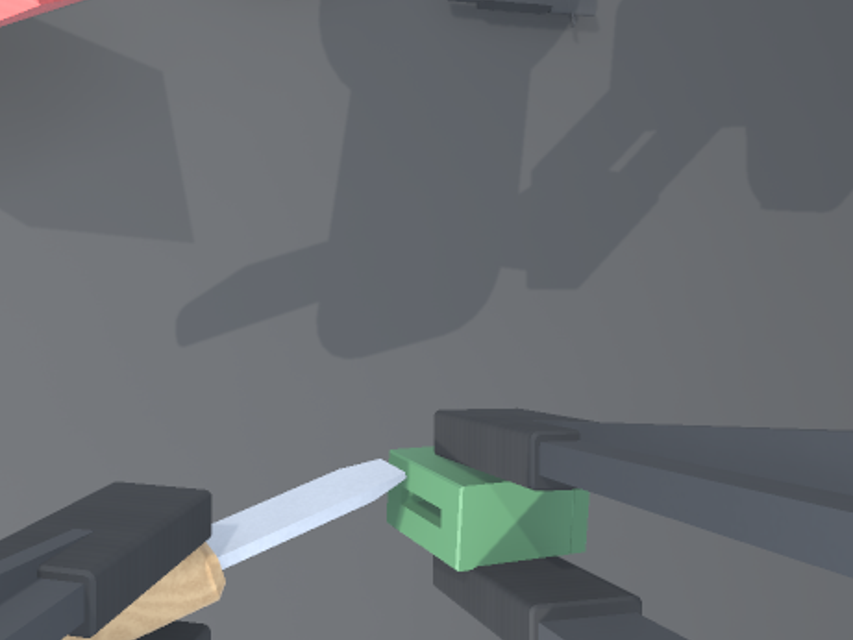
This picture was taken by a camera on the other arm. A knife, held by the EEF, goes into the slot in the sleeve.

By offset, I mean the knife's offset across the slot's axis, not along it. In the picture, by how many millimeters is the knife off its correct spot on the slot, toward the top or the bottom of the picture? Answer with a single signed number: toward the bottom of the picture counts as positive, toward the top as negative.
-7.3 mm
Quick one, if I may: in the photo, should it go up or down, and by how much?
Down, 7.3 mm
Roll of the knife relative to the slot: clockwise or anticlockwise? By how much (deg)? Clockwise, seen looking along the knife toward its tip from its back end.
0°
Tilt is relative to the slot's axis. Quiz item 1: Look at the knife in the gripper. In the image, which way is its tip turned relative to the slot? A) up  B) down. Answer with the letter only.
A
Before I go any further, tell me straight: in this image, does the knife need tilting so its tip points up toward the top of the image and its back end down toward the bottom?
No
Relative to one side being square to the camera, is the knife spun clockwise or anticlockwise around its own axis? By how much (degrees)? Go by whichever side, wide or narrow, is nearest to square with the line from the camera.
clockwise, 25°
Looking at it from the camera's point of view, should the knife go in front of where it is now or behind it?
front
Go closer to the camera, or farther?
Closer.
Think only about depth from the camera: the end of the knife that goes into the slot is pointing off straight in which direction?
Toward the camera
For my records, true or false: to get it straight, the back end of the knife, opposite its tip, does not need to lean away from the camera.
True
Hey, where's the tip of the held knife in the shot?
[393, 468]
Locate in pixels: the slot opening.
[420, 506]
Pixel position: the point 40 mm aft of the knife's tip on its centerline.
[190, 557]
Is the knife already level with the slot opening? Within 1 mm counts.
yes
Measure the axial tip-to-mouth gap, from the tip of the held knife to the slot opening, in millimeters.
0.3 mm
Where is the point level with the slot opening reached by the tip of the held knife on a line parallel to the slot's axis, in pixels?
[394, 467]
